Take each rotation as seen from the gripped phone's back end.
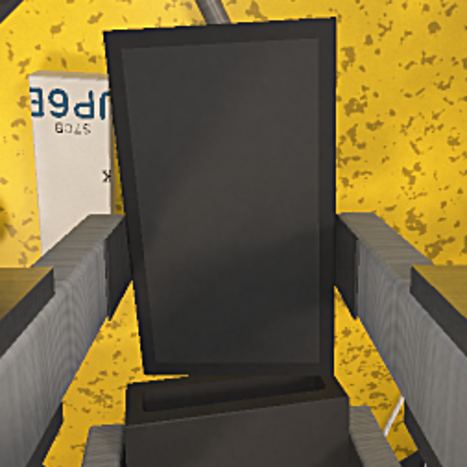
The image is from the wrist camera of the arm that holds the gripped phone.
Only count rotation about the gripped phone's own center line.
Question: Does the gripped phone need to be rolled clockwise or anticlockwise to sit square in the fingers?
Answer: Anticlockwise
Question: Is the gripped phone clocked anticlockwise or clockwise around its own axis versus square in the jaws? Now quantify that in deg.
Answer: Clockwise, 3 deg
